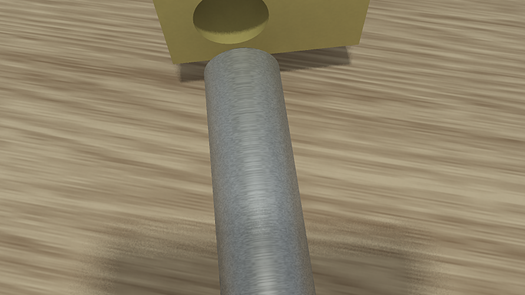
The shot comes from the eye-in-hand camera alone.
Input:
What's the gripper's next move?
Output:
Move the grasped shaft 0.9 mm left and 3.9 mm closer to the camera. Then guide it straight in.
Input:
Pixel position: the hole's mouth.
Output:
[231, 18]
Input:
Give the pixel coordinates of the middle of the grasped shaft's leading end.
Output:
[241, 69]
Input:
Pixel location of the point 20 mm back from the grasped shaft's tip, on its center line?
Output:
[251, 154]
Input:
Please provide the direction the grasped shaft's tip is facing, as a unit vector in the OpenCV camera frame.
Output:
[-0.12, -0.90, 0.43]
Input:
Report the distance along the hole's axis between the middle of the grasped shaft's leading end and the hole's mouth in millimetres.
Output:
10.3 mm
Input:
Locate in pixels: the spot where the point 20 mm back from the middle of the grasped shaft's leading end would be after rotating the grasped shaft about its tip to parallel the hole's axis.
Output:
[251, 154]
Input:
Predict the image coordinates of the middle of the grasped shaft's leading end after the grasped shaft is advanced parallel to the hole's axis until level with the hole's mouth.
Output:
[237, 31]
